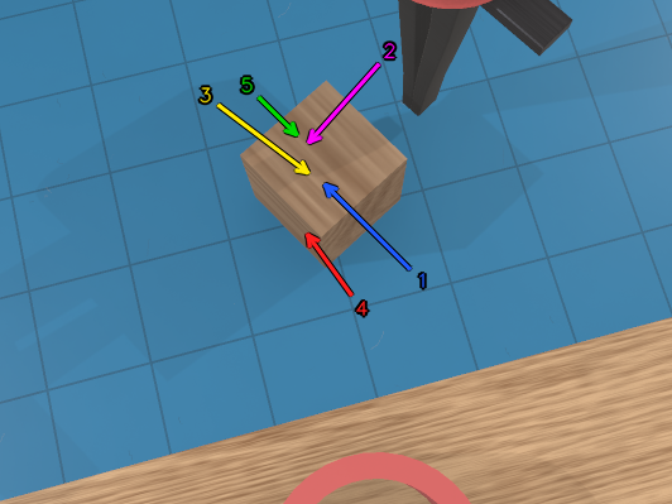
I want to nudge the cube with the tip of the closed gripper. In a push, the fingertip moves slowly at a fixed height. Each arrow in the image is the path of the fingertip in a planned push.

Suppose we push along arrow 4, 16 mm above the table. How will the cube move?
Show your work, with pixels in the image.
The push goes from (351, 294) to (308, 235).
In the image, it goes mostly up.
The center of mass is at (325, 178). Projected to the push's height, it's at (326, 187).
The push's line passes left of the center of mass.
Pushing up, left of the center of mass, turns it clockwise.
Answer: It slides, and turns clockwise by about 20° (seen from above).
